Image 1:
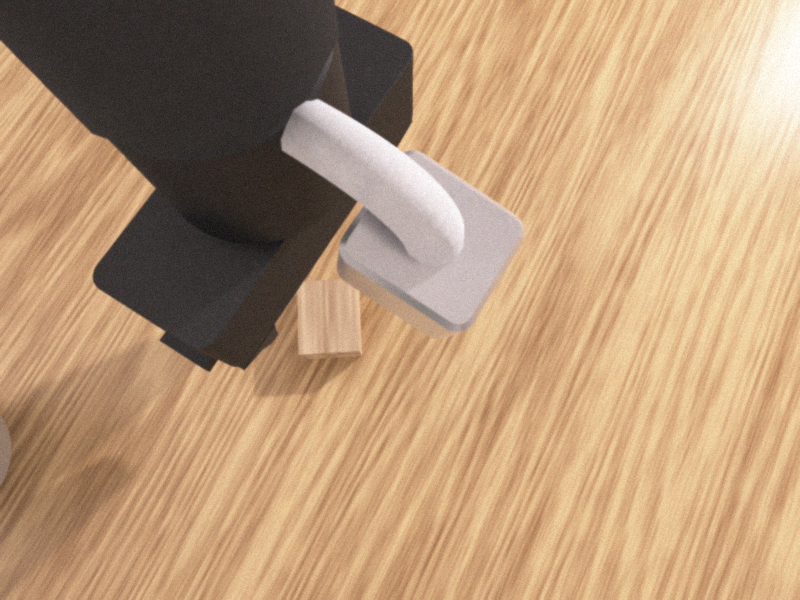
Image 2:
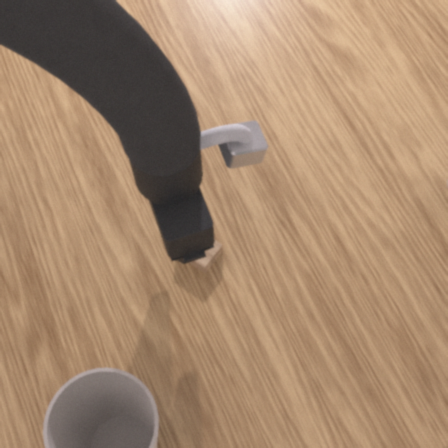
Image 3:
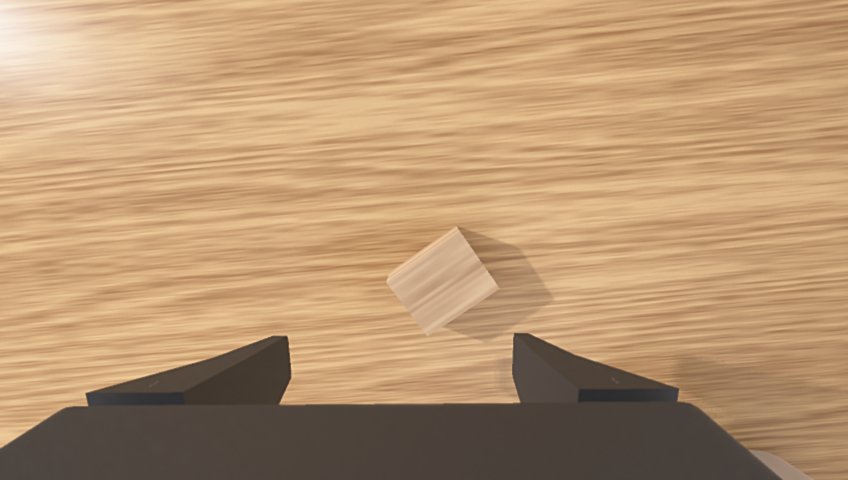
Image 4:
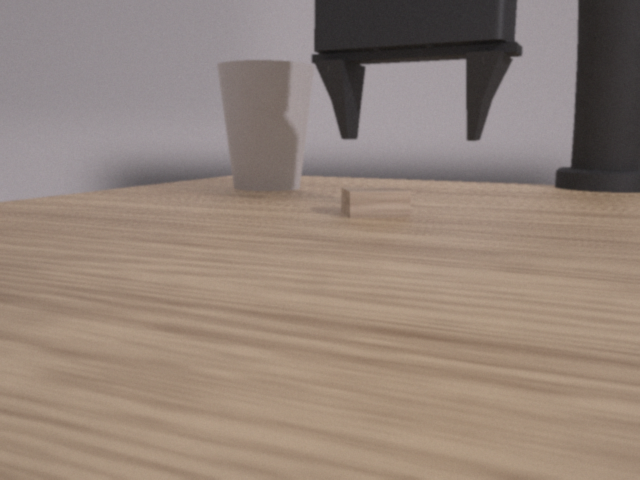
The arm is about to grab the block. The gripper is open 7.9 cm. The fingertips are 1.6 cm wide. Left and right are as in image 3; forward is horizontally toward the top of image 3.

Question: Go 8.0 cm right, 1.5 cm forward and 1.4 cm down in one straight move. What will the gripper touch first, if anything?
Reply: Nothing
